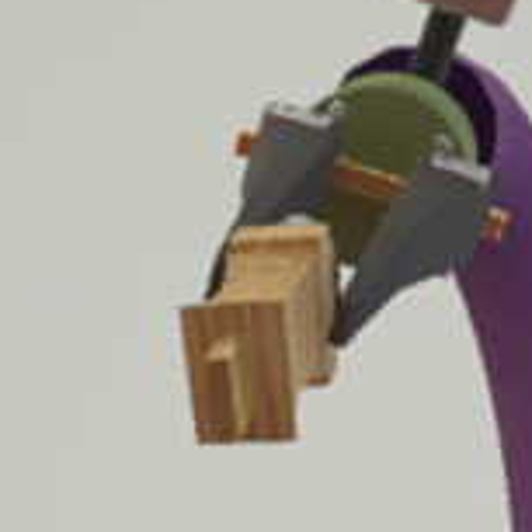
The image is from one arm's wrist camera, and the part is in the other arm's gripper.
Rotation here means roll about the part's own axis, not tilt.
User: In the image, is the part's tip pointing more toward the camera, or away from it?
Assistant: Toward

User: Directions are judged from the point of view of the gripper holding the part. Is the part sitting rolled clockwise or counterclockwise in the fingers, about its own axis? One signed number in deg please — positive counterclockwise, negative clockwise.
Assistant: -21

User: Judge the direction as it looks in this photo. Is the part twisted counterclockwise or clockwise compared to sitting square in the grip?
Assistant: Counterclockwise
